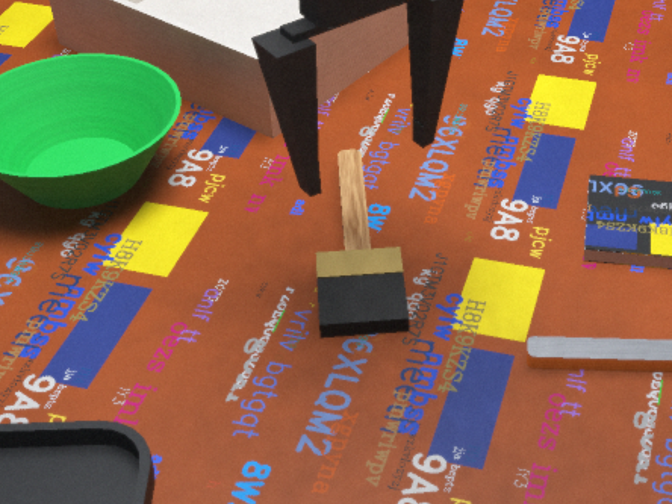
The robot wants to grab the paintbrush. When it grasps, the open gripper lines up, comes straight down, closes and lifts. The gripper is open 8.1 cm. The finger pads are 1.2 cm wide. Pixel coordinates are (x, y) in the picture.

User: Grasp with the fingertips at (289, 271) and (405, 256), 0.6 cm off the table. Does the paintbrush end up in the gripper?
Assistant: Yes.
